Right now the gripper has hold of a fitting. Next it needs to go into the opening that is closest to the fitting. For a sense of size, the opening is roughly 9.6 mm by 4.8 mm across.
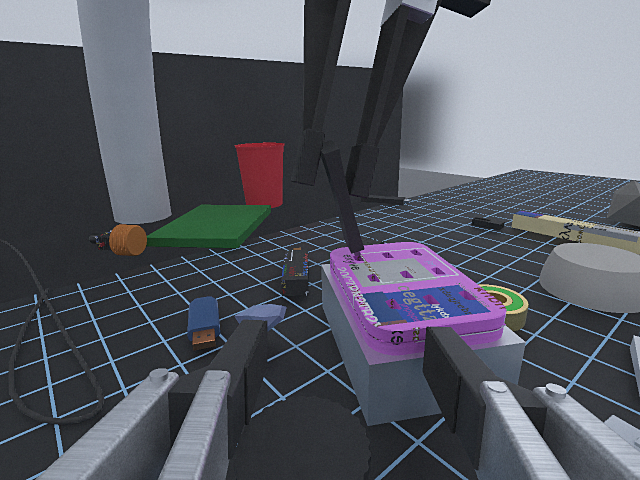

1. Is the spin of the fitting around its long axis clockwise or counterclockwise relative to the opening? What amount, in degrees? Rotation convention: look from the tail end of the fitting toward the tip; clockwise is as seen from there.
Unclear from this view: probably between 6.0° clockwise and 26.0° counterclockwise. I'd look again from closer, or from another side.
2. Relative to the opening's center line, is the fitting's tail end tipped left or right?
Left
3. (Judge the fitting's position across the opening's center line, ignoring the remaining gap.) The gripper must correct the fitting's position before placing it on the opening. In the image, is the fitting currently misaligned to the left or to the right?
To the left
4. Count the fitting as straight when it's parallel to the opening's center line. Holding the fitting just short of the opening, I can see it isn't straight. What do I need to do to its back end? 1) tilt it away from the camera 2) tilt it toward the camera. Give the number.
1
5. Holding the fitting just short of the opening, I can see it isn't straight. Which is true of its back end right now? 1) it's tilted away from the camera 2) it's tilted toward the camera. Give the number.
2
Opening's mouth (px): (358, 258)
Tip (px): (356, 252)
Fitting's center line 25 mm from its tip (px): (346, 216)
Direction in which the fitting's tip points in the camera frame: [0.27, 0.81, 0.52]
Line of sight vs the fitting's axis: 55.4°
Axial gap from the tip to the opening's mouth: 2.0 mm
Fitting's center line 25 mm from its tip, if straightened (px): (356, 211)
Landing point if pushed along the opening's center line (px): (356, 255)
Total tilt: 18.9°
